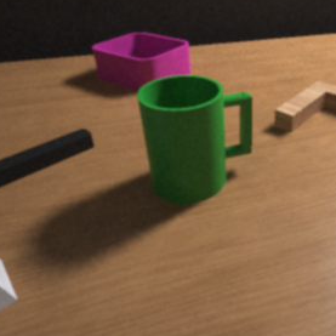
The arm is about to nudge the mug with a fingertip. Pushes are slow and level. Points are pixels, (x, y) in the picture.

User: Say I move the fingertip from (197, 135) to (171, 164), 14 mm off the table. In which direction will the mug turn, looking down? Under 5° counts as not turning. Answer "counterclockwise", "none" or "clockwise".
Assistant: counterclockwise
